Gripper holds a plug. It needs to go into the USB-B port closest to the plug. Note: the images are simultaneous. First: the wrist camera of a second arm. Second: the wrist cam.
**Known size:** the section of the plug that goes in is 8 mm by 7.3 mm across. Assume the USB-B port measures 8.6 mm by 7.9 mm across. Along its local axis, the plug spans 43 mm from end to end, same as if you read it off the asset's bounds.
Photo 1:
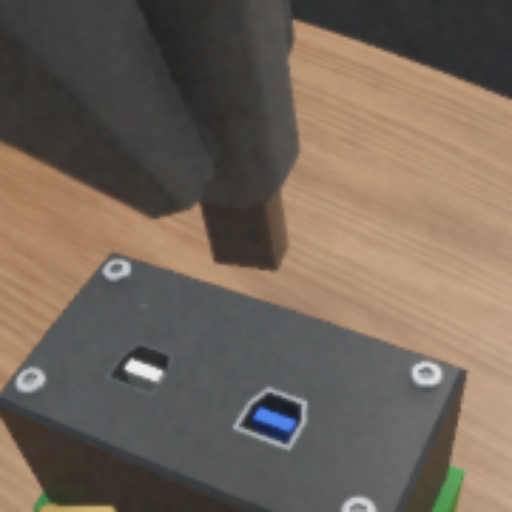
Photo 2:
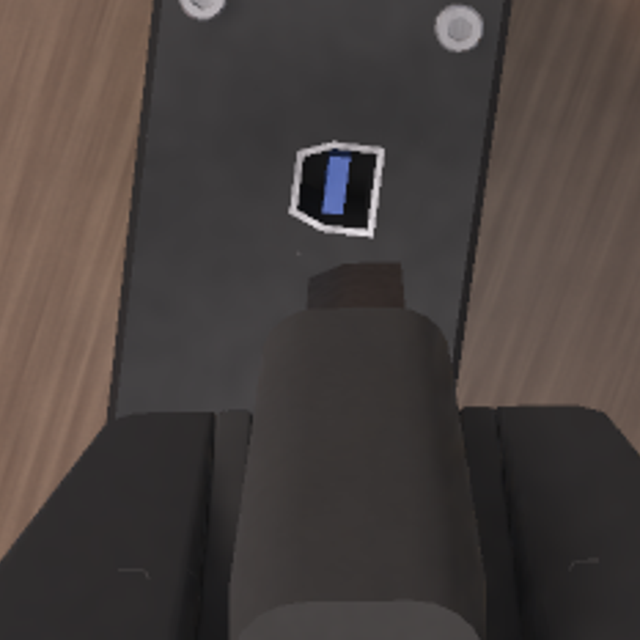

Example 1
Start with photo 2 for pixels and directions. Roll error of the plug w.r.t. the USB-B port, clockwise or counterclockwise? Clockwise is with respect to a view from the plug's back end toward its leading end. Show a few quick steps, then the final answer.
Across its leading end, its midline runs from (309, 309) to (401, 308)
Matched to the USB-B port, that would run from (310, 303) to (401, 314)
So it's rolled about 8° counterclockwise
Final answer: counterclockwise
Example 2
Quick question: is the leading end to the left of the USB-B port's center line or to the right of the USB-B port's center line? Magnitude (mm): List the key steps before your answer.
Leading end at (355, 309), USB-B port at (336, 187)
Gap along the axis ≈ 38.9 mm
Pushed straight in, it lands at (352, 177)
Its miss has a component of 16.6 px right
Scale that way ≈ 9.19 px/mm
Offset = 16.6 / 9.19 = 1.8 mm
Final answer: 1.8 mm right
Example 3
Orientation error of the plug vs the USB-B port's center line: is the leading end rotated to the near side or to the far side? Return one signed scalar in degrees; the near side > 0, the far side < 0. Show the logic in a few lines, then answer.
If it were straight, the plug would be seen about 21° from end-on
It's seen about 25° from end-on
Its back end leans 25 - 21 = 4° to the far side, so its leading end points to the near side
Final answer: 4
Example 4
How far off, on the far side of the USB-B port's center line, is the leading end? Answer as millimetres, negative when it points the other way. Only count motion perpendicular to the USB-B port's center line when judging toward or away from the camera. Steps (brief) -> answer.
Photo 2: leading end at (355, 309), USB-B port at (336, 187)
Photo 1: leading end at (255, 248), USB-B port at (274, 416)
Let g be the gap along the axis, d the offset away from photo 2's camera, and s the offset to the right in photo 2
s ≈ 1.8 mm
In photo 2 it looks 9.5 mm out along the axis: 0.27 g + 0.96 d - 0.02 s = 9.5
In photo 1 it looks 20.4 mm out along the axis: 0.57 g + 0.35 d - 0.74 s = 20.4
Solving: g = 38.7 mm, d = -1.0 mm
Final answer: -1.0
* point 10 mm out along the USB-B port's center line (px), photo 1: (269, 378)
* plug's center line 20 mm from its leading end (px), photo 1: (229, 111)
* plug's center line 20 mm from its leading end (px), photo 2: (356, 444)
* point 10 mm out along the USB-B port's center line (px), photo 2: (335, 214)
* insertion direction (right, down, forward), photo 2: [0.00, -0.12, 0.99]
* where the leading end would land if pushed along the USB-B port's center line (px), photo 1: (276, 427)
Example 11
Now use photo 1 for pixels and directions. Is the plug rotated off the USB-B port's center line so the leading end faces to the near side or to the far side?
near side
